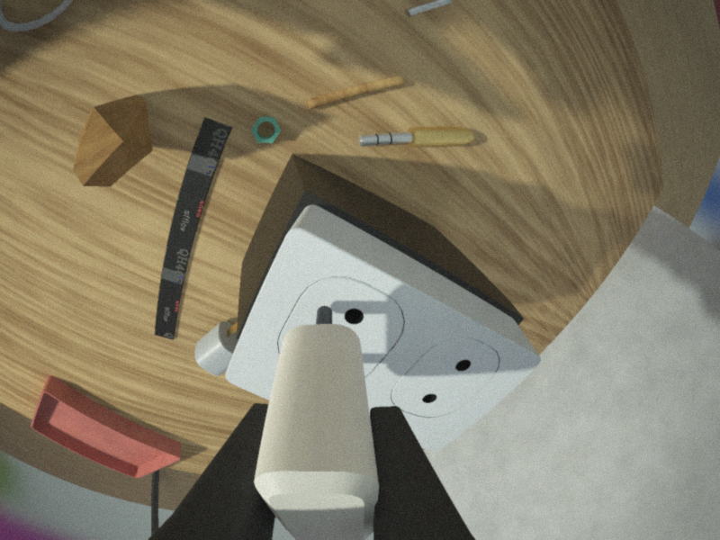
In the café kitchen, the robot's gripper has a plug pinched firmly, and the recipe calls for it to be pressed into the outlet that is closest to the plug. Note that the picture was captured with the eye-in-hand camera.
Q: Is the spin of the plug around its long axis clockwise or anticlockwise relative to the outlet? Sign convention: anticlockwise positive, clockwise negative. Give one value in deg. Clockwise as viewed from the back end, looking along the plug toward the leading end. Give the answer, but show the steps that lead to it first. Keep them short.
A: Across its leading end, its midline runs from (319, 339) to (334, 339)
Matched to the outlet, that would run from (320, 336) to (333, 341)
So it's rolled about 31° anticlockwise
So: +31
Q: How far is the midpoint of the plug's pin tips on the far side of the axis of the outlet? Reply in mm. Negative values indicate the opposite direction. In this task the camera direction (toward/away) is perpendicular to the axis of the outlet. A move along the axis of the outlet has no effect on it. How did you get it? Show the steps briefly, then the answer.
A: Leading end at (327, 339), outlet at (338, 338)
Gap along the axis ≈ 2.8 mm
Pushed straight in, it lands at (327, 333)
Its miss has a component of 4.3 px nearer to the camera
Scale that way ≈ 2.59 px/mm
Offset = 4.3 / 2.59 = 1.7 mm
So: -1.7
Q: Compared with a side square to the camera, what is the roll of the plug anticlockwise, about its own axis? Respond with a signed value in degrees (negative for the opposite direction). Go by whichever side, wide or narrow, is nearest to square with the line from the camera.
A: +6
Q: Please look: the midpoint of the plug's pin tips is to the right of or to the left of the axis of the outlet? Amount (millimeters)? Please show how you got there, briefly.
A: Leading end at (327, 339), outlet at (338, 338)
Gap along the axis ≈ 2.8 mm
Pushed straight in, it lands at (327, 333)
Its miss has a component of 11.1 px to the left
Scale that way ≈ 3.33 px/mm
Offset = 11.1 / 3.33 = 3.3 mm
So: 3.3 mm left
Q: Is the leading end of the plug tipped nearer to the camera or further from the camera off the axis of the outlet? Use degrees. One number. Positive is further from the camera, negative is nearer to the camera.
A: +2
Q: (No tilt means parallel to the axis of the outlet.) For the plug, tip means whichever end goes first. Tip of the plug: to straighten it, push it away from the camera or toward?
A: Toward
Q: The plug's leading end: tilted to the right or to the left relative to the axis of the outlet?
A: Left
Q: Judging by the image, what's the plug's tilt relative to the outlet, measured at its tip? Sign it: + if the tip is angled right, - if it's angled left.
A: -3°
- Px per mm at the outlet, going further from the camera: 2.6
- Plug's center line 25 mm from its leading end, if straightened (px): (318, 406)
